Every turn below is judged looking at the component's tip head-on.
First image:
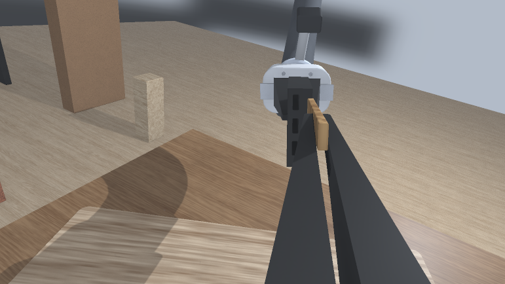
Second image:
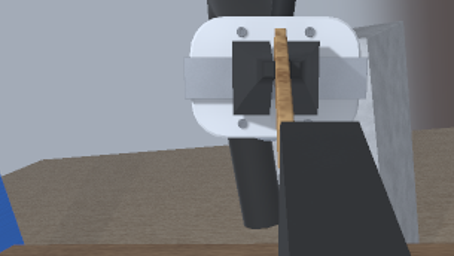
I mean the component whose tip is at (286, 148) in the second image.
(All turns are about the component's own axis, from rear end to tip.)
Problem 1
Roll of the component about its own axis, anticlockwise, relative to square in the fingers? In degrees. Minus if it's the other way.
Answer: 0
